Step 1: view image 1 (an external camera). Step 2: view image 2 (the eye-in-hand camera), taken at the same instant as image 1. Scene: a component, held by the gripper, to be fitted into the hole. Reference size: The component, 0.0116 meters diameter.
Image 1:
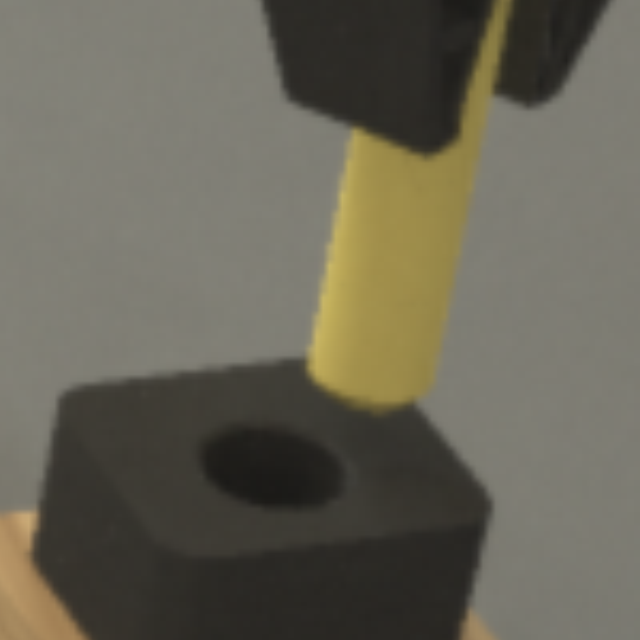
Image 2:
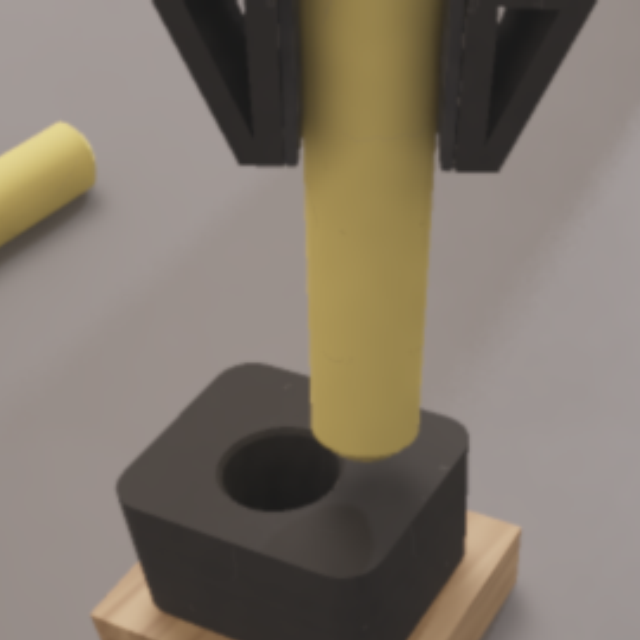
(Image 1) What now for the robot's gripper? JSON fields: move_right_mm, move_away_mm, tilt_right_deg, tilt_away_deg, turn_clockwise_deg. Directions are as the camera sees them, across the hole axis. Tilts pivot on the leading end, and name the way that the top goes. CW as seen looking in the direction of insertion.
{"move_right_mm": -6.9, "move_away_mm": -7.7, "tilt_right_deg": 1, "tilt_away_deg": -6, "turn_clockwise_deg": 0}
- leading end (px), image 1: (367, 391)
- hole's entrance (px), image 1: (275, 465)
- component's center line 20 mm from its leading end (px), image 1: (406, 191)
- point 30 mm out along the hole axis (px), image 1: (335, 179)
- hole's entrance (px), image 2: (280, 468)
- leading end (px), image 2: (365, 440)
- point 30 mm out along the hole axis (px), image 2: (235, 185)
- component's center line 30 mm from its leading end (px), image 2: (369, 119)
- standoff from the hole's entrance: 4.7 mm
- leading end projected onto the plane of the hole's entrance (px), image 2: (367, 476)
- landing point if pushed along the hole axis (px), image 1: (357, 435)

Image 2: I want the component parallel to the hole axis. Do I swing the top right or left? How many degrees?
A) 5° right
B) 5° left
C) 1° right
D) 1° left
B

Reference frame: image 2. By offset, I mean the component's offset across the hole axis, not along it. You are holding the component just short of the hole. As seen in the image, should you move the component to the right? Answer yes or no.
No

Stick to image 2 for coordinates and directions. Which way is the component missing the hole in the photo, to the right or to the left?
It's missing it to the right.
